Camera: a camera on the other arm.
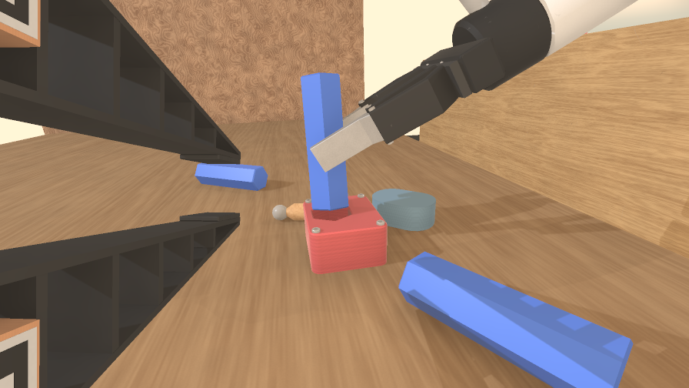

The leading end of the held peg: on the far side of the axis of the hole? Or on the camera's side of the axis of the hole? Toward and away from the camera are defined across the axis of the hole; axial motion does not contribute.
far side
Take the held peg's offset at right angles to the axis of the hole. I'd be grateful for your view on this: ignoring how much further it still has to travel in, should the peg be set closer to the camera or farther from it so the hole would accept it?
closer
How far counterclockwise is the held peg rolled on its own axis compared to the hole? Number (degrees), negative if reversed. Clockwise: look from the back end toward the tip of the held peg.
-8
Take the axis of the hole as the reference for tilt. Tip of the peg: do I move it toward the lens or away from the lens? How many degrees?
Away from the lens, 11°
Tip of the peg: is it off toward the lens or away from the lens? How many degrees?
Toward the lens, 11°
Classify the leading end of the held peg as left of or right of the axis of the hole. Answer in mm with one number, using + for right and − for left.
-0.5
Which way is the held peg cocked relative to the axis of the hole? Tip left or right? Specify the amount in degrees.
right, 1°
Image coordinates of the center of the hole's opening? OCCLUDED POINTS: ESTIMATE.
(331, 211)
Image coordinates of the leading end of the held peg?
(330, 206)
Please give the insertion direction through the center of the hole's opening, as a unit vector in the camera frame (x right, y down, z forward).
[0.04, 0.94, 0.34]
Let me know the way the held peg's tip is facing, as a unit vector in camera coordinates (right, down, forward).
[0.07, 0.99, 0.16]
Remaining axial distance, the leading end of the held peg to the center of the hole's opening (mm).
3.1 mm
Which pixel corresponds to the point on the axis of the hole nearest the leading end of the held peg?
(331, 208)
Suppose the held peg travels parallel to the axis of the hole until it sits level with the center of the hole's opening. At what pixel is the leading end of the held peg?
(330, 210)
